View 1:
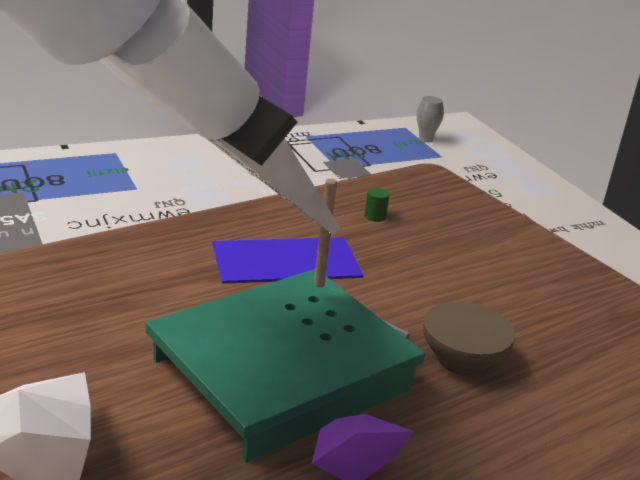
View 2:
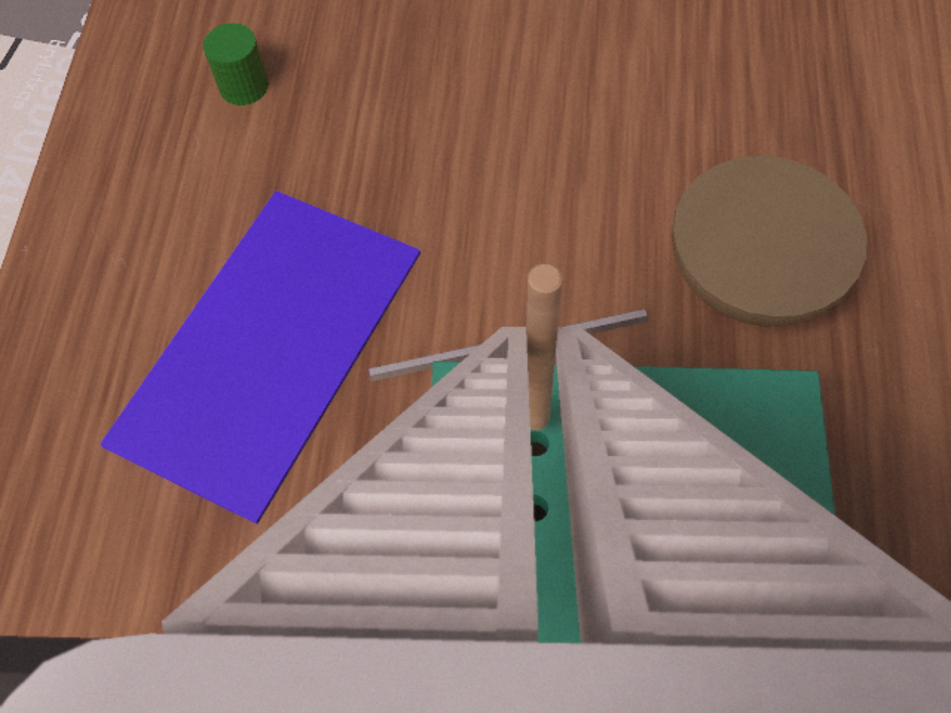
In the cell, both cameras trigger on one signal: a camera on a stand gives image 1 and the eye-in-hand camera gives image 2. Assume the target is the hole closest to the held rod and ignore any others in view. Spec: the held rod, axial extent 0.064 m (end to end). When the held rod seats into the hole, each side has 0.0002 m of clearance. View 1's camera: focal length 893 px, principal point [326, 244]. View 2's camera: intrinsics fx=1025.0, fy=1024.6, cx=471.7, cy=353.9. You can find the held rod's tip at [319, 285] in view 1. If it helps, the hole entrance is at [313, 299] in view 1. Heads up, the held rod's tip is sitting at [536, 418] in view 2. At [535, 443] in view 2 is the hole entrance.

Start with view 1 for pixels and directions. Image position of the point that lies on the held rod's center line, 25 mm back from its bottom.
[323, 245]

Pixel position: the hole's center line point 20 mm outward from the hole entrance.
[317, 268]

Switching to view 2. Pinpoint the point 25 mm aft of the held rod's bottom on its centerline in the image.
[539, 371]

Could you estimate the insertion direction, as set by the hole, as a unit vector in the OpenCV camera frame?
[0.03, 0.44, 0.90]

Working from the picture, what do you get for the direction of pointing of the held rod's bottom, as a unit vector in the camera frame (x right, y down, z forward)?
[0.03, 0.44, 0.90]

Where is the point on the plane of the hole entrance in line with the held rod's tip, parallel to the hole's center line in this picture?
[535, 432]

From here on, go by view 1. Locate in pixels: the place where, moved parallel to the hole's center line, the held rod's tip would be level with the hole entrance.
[317, 297]

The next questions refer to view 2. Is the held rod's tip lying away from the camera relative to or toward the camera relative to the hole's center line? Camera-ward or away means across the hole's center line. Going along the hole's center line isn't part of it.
Away

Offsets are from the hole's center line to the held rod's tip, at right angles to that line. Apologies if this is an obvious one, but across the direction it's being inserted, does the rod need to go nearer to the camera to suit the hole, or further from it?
nearer

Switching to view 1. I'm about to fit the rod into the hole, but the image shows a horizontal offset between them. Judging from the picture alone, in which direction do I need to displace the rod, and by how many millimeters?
Left, 2 mm.
